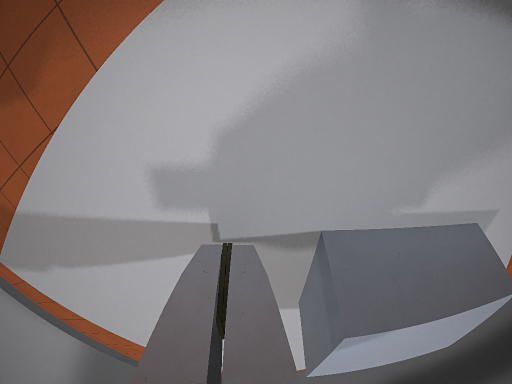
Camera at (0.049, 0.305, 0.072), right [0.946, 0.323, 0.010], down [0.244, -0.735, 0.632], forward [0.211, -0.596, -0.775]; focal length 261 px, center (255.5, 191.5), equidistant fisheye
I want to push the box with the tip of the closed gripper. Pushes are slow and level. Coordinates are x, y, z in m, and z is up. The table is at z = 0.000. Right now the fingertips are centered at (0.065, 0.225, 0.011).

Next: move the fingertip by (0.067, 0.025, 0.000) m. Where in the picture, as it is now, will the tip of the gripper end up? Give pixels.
(400, 244)

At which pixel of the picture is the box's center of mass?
(403, 304)

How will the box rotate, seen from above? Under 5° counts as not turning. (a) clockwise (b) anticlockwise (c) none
a
